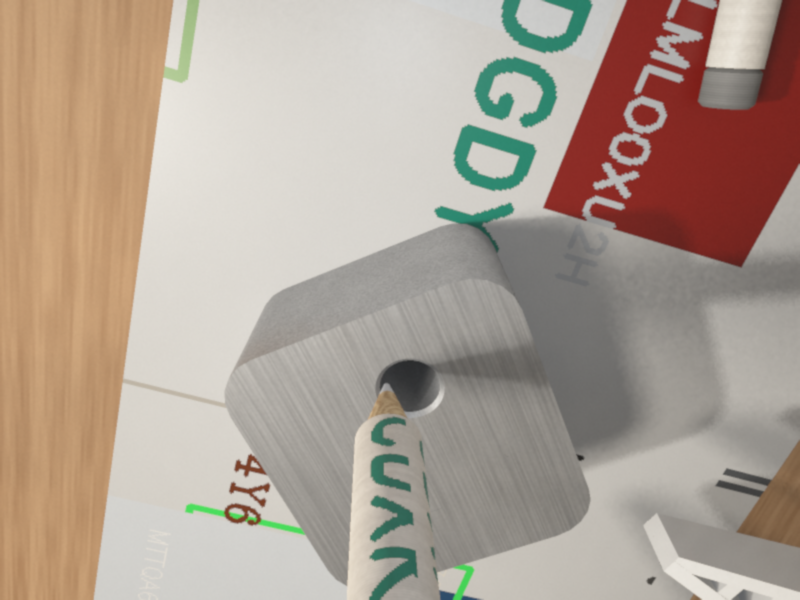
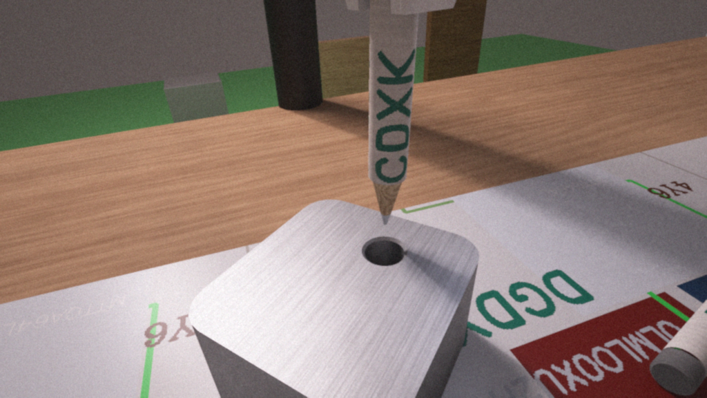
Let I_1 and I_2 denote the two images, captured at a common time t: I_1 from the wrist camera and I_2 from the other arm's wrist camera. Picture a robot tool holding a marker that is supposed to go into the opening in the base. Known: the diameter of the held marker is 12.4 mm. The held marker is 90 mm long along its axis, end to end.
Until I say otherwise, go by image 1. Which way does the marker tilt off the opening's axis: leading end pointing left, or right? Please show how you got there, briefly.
Leading end at (386, 385)
50 mm back along its center line: (392, 574)
If it were straight, that would be at (379, 575)
The difference has a component of 13.2 px right
At about 7.16 px/mm, that's 13.2 / 7.16 = 1.8 mm
Its tail end leans asin(1.8 / 50) = 2° that way, so its leading end points left
Answer: left
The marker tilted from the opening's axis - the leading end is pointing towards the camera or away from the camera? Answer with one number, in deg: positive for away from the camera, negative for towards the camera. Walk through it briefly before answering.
Leading end at (386, 385)
50 mm back along its center line: (392, 574)
If it were straight, that would be at (379, 575)
The difference has a component of 1.3 px towards the camera
At about 5.25 px/mm, that's 1.3 / 5.25 = 0.2 mm
Its tail end leans asin(0.2 / 50) = 0° that way
Answer: 0
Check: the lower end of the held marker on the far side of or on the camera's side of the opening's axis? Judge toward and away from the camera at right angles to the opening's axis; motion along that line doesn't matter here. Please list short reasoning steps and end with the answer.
Image 1: leading end at (386, 385), opening at (409, 388)
Image 2: leading end at (385, 223), opening at (384, 250)
Let g be the gap along the axis, d the offset away from image 1's camera, and s the offset to the right in image 1
s ≈ -5.2 mm
In image 1 it looks -0.8 mm out along the axis: 0.53 g + 0.85 d + 0.03 s = -0.8
In image 2 it looks 9.4 mm out along the axis: 0.77 g - 0.41 d - 0.49 s = 9.4
Solving: g = 6.4 mm, d = -4.7 mm
Answer: camera's side
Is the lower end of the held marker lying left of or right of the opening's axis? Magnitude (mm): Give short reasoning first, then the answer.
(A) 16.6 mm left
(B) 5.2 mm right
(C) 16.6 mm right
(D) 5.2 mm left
Leading end at (386, 385), opening at (409, 388)
Gap along the axis ≈ 6.4 mm
Pushed straight in, it lands at (387, 370)
Its miss has a component of 22.8 px left
Scale that way ≈ 4.41 px/mm
Offset = 22.8 / 4.41 = 5.2 mm
Answer: D
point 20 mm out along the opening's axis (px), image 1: (411, 442)
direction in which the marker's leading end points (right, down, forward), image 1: [-0.04, -0.40, 0.92]
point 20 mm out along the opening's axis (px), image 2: (384, 201)
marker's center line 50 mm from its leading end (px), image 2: (391, 81)
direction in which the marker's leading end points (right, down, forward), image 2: [0.02, 0.83, 0.55]
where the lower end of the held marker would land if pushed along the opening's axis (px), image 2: (385, 238)
